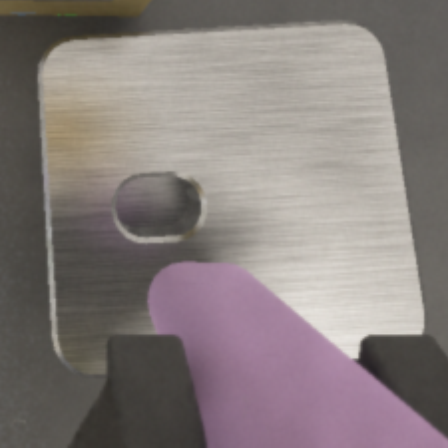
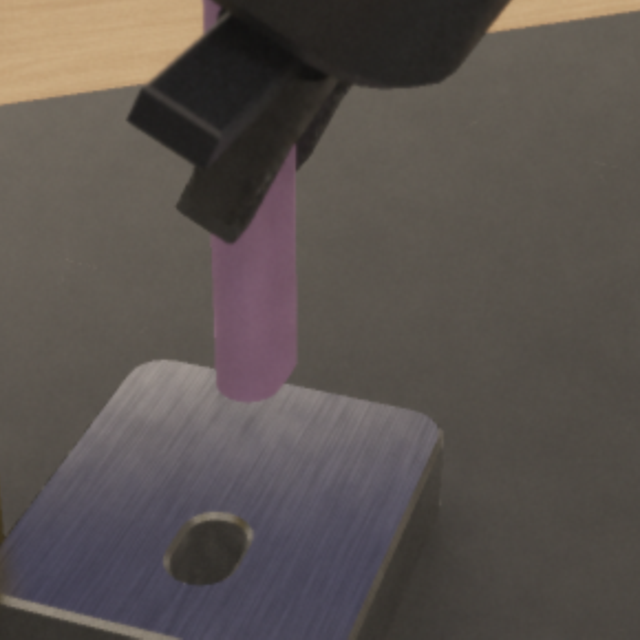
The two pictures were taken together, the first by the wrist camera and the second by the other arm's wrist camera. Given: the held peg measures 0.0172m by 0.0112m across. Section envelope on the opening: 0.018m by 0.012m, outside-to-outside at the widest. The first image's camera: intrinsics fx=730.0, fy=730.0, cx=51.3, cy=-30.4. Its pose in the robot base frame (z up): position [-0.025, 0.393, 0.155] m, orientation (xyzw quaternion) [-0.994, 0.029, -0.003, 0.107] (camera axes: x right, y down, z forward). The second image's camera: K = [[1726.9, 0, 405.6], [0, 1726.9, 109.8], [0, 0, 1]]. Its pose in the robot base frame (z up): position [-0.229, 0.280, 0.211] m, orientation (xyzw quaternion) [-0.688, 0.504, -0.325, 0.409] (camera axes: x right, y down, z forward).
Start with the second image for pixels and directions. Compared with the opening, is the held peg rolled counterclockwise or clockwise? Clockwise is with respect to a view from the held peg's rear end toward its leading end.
clockwise
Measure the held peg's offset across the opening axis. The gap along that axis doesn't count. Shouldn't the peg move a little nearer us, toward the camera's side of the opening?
No
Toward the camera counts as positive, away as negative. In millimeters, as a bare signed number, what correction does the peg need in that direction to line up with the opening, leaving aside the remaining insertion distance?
-3.4
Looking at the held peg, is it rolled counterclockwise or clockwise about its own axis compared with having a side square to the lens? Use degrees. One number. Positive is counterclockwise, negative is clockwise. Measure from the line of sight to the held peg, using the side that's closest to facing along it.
-25
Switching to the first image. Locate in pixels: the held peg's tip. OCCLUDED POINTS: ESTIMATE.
(205, 302)
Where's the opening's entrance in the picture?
(159, 207)
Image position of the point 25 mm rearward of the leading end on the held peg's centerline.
(242, 352)
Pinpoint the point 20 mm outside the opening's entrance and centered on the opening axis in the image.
(175, 218)
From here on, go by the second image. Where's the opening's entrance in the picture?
(208, 547)
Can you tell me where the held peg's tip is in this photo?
(256, 371)
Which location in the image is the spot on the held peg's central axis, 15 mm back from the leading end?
(255, 298)
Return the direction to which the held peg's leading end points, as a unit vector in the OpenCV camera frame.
[-0.02, 0.87, 0.48]
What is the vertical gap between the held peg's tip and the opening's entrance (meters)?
0.0413
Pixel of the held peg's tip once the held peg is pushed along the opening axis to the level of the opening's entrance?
(257, 558)
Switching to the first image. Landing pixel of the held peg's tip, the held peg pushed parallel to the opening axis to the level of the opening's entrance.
(164, 255)
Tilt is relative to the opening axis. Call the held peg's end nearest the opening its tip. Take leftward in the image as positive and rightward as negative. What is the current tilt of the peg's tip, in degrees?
-2°
